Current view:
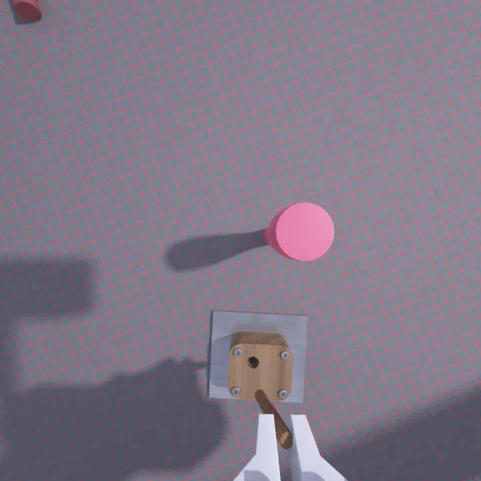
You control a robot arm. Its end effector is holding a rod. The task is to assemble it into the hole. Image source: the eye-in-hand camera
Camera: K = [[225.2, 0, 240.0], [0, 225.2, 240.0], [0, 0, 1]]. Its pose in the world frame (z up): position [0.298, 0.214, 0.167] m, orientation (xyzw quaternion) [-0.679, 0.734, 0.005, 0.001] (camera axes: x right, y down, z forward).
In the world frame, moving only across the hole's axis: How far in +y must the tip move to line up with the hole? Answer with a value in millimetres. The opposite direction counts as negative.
+2.2

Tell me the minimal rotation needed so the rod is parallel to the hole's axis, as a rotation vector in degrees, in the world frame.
[-13, -10, 0]

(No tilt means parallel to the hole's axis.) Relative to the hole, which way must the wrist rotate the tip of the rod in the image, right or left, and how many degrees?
Right, 13 degrees

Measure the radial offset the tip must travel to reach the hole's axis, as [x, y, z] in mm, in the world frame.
[1.7, 2.2, 0.0]

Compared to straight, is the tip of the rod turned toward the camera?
No

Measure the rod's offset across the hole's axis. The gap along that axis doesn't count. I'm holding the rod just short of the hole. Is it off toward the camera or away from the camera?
It's off away from the camera.

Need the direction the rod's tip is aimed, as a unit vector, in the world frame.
[-0.18, 0.22, -0.96]

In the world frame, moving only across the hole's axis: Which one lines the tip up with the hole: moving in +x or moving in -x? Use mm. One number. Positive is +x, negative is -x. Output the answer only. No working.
+1.7
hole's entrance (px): [252, 363]
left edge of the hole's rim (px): [246, 363]
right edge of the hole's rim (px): [258, 362]
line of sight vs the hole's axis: 29 deg
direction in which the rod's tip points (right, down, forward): [-0.20, 0.19, 0.96]
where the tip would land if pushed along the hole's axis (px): [256, 365]
